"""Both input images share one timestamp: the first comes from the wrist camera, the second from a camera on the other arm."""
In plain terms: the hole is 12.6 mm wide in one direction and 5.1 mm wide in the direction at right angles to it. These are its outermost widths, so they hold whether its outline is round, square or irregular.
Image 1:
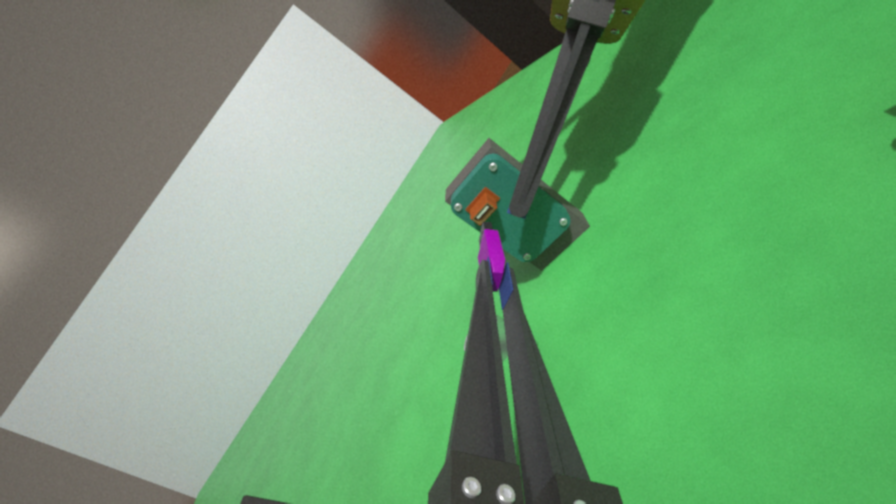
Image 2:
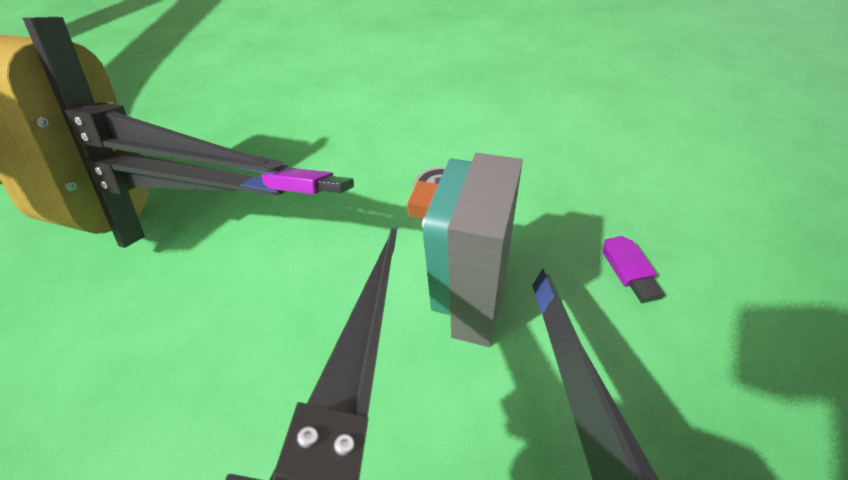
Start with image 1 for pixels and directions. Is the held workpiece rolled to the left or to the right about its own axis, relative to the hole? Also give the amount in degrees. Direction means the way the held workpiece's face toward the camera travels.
28 deg left
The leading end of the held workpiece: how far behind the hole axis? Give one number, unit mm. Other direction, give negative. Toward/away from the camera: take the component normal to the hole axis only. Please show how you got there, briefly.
Image 1: tip at [484, 231], hole at [483, 213]
Image 2: tip at [347, 185], hole at [412, 197]
Let g be the gap along the axis, d the offset away from image 1's camera, and s the offset to the right in image 1
s ≈ -0.5 mm
In image 1 it looks 9.2 mm out along the axis: 0.45 g + 0.9 d = 9.2
In image 2 it looks 29.8 mm out along the axis: 0.96 g - 0.29 d = 29.8
Solving: g = 29.7 mm, d = -4.6 mm
=> -4.6
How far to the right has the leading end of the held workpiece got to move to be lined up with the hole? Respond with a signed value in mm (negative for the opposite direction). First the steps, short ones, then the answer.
Tip at [484, 231], hole at [483, 213]
Gap along the axis ≈ 29.8 mm
Pushed straight in, it lands at [482, 206]
Its miss has a component of 0.9 px to the left
Scale that way ≈ 1.73 px/mm
Offset = 0.9 / 1.73 = 0.5 mm
=> +0.5
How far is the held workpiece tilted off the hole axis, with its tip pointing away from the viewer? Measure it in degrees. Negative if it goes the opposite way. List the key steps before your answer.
Tip at [484, 231]
30 mm back along its center line: [491, 265]
If it were straight, that would be at [488, 263]
The difference has a component of 3.0 px away from the viewer
At about 1.82 px/mm, that's 3.0 / 1.82 = 1.6 mm
Its back end leans asin(1.6 / 30) = 3° that way, so its tip points toward the viewer
=> -3
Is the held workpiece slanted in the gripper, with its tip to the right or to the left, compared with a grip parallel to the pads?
Left
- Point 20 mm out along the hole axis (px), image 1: [485, 230]
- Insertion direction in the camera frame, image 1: [0.02, -0.52, 0.85]
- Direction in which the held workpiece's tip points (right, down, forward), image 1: [-0.04, -0.56, 0.83]
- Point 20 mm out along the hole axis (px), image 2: [371, 190]
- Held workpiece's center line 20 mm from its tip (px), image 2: [309, 181]
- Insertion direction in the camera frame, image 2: [0.95, 0.19, -0.24]
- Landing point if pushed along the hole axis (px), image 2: [409, 196]
